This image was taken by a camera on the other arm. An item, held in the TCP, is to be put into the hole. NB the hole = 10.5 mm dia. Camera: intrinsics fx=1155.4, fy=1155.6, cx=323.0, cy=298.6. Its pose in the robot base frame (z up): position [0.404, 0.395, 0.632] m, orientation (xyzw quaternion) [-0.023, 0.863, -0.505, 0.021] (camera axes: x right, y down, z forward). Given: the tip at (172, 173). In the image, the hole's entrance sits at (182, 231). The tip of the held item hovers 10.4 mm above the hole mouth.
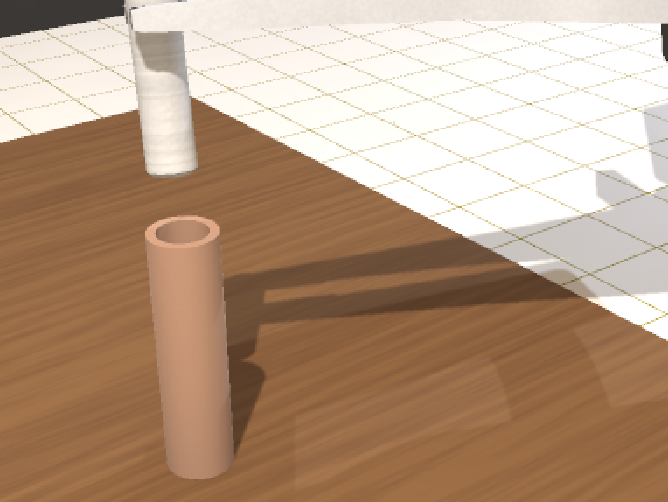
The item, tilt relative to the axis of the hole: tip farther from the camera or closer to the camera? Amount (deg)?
11° closer
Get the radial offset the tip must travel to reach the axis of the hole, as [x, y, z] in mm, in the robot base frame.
[-1.8, 4.2, 0.0]
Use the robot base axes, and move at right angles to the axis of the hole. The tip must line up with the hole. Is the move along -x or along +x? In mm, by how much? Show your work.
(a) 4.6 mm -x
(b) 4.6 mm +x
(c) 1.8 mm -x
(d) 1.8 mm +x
Move right ≈ 0.9 mm, along [-0.98, -0.20, 0.00]
Move farther from the camera ≈ -4.4 mm, along [0.20, -0.98, 0.00]
x: 0.9 × -0.98 + -4.4 × 0.2 = -1.8 mm
So: c
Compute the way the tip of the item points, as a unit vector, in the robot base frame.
[-0.08, 0.19, -0.98]
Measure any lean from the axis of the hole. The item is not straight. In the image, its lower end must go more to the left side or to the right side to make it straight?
left
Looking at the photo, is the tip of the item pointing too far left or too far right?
It's pointing too far right.
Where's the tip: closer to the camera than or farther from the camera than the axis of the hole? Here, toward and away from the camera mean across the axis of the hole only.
Farther
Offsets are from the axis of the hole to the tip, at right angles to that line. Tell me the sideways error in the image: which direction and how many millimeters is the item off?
Left, 0.9 mm
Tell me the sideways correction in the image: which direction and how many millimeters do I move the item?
Right, 0.9 mm
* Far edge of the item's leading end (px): (172, 169)
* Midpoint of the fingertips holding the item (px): (128, 17)
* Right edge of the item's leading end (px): (193, 171)
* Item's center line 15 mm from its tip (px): (163, 94)
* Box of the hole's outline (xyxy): [155, 220, 209, 243]
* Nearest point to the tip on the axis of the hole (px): (178, 182)
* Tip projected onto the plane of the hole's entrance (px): (176, 222)
